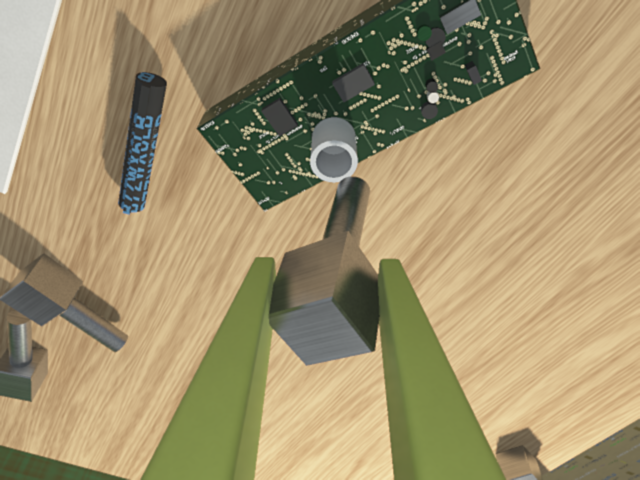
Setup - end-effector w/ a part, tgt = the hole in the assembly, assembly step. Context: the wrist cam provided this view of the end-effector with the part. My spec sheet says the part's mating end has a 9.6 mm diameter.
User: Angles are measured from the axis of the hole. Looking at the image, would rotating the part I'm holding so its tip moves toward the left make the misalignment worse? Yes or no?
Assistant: No

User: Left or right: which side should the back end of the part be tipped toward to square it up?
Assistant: Right

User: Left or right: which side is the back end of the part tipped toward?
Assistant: Left

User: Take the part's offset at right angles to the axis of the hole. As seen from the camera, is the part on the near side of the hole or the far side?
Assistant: far

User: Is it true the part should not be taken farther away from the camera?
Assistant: Yes

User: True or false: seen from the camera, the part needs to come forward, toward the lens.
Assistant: True

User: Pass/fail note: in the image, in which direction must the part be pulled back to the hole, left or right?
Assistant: Left

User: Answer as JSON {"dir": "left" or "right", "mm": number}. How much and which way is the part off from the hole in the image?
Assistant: {"dir": "right", "mm": 5.5}

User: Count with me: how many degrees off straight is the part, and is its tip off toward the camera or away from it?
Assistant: 3 degrees, toward the camera.
